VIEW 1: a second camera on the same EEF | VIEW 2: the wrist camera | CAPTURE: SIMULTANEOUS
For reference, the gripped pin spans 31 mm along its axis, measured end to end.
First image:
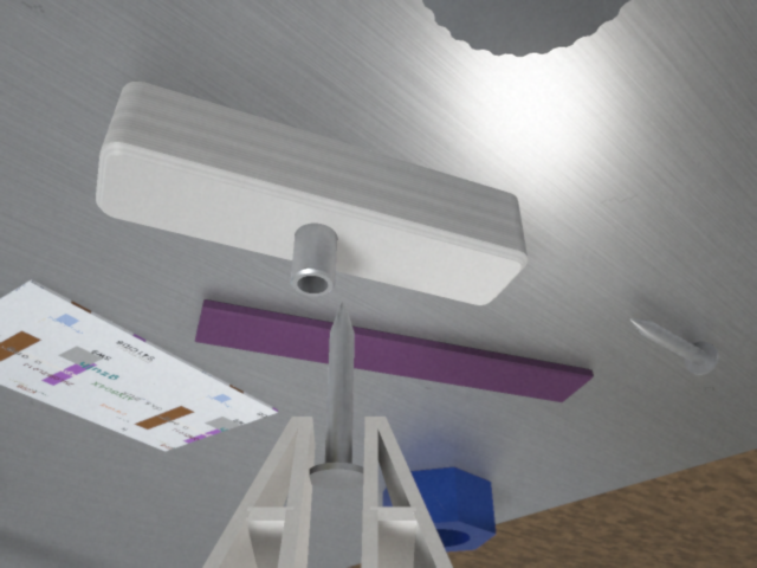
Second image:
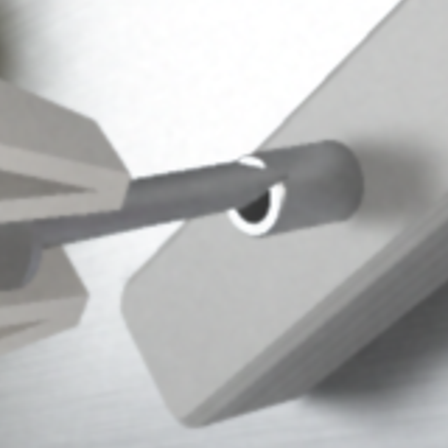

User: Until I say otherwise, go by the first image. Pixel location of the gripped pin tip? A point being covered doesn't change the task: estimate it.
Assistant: [343, 303]
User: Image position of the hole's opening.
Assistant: [312, 284]
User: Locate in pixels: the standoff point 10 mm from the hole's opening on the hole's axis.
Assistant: [309, 334]
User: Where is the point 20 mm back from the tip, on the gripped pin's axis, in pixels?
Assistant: [339, 409]
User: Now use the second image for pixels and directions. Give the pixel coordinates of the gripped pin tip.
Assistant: [286, 174]
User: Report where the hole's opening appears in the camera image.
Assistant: [250, 196]
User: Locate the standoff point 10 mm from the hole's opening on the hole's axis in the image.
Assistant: [166, 211]
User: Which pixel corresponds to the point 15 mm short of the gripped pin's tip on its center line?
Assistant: [157, 199]
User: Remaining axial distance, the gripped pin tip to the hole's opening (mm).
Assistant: 1 mm
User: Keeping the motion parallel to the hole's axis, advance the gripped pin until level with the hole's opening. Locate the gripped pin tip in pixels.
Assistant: [296, 173]
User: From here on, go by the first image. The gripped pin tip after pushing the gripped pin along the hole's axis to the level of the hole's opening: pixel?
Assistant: [343, 297]
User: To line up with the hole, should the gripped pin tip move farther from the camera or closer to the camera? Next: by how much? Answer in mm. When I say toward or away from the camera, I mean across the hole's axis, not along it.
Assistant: 3 mm closer
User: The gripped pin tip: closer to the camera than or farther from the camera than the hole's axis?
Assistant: farther
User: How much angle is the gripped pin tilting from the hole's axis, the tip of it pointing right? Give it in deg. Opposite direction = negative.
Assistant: -0.5
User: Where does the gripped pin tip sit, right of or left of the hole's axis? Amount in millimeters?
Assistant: 5 mm right
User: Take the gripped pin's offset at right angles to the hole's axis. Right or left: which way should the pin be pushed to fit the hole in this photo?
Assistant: It should be pushed to the left.
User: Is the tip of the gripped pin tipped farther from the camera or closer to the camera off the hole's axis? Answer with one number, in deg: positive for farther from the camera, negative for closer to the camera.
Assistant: -1.4
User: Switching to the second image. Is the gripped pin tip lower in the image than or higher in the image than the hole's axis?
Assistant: higher
